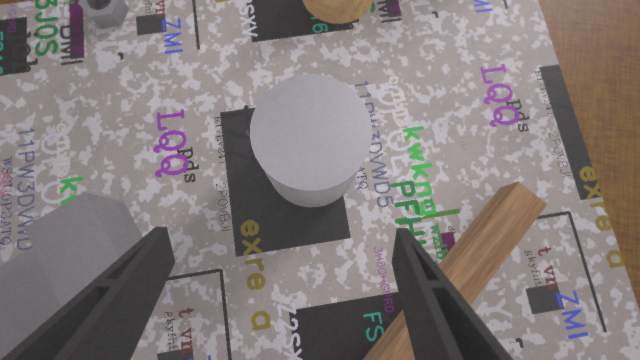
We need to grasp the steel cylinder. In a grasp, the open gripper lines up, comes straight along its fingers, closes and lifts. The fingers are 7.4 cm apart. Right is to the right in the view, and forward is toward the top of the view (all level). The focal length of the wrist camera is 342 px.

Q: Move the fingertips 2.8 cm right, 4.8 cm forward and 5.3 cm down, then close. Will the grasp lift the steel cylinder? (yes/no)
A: no

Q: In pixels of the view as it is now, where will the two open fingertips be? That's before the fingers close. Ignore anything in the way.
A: [277, 150] and [420, 152]

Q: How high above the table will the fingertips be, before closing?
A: 6.1 cm

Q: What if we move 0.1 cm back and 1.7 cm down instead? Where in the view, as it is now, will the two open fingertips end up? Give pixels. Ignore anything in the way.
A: [188, 248] and [383, 249]

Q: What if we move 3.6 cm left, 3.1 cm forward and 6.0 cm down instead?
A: [153, 184] and [296, 185]

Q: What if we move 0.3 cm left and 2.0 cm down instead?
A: [184, 245] and [374, 246]

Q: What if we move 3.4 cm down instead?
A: [203, 245] and [375, 246]
